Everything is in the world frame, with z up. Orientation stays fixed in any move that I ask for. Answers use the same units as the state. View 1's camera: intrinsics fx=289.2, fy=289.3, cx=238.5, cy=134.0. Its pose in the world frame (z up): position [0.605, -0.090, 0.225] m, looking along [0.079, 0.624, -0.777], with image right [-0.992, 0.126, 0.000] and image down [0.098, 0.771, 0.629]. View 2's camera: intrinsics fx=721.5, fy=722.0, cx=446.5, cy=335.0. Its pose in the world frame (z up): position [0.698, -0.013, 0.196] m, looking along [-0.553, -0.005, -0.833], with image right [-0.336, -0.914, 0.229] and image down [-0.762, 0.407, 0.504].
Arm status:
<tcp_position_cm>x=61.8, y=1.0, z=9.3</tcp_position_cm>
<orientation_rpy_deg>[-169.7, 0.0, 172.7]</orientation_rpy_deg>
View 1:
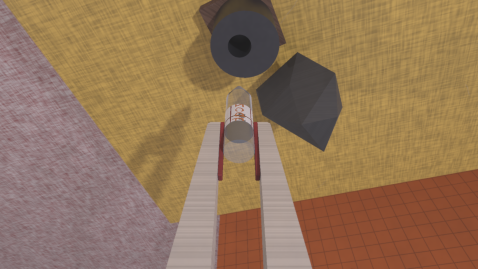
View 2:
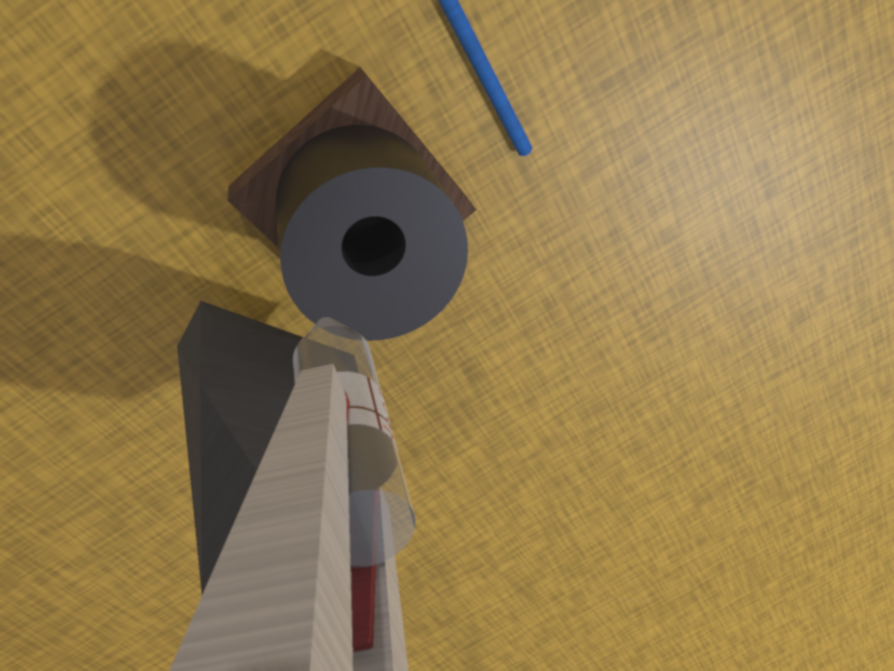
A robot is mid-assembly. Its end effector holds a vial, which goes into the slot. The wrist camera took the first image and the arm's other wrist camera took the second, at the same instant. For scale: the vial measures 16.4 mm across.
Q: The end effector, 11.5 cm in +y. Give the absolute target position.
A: x=61.8, y=12.5, z=9.3

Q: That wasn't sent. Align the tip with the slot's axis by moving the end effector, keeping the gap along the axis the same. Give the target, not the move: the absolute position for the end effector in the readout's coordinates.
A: x=61.6, y=-0.6, z=9.3
